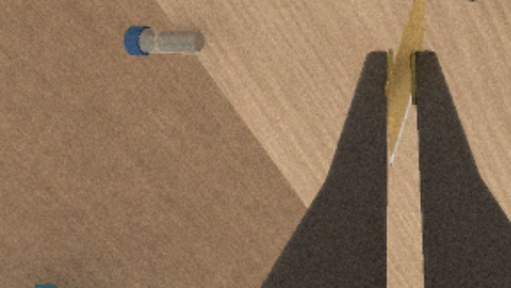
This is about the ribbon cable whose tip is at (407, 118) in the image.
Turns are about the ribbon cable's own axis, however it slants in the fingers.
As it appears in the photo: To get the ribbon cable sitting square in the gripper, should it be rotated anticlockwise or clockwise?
anticlockwise
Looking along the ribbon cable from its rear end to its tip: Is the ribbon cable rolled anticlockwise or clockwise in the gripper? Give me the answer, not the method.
clockwise
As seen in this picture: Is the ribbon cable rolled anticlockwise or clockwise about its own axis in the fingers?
clockwise
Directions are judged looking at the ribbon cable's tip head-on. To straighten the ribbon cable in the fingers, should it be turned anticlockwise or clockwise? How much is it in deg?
clockwise, 18°
